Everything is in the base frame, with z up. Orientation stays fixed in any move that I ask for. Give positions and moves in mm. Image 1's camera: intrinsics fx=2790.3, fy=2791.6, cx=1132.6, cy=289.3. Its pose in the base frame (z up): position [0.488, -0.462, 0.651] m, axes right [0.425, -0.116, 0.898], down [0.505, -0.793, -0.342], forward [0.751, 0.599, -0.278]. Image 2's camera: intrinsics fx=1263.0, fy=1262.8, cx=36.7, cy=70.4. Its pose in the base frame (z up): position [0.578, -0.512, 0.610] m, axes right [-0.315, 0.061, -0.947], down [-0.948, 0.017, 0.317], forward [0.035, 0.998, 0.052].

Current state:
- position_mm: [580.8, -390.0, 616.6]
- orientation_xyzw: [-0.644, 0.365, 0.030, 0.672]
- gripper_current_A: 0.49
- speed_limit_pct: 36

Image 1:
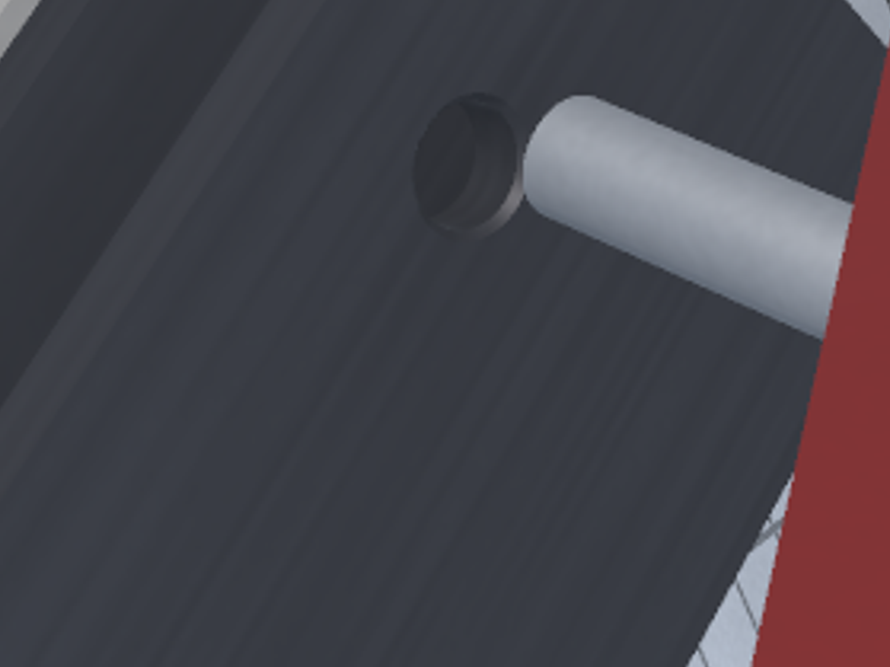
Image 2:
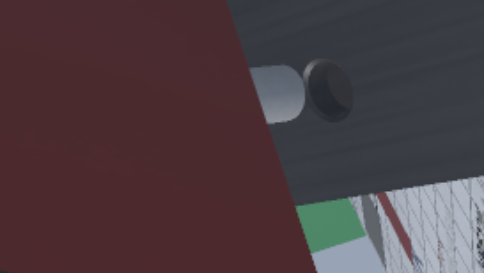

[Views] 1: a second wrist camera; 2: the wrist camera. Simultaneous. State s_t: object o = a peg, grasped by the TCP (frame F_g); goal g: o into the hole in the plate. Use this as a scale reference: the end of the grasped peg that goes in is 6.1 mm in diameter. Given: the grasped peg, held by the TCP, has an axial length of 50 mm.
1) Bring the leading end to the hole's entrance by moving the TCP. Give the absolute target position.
[579.6, -389.4, 612.0]
